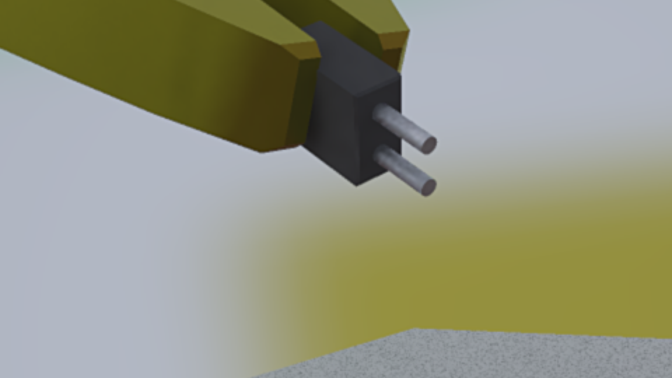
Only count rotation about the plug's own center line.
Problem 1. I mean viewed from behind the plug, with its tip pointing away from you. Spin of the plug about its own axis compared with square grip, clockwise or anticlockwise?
clockwise
